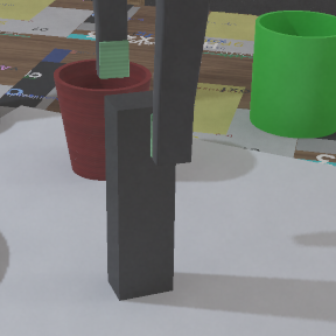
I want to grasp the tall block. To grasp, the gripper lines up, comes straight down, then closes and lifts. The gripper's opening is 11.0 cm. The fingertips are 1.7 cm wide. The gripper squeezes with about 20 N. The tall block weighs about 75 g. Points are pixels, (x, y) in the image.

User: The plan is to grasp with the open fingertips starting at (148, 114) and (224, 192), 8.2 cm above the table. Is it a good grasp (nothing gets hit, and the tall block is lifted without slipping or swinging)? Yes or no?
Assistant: No
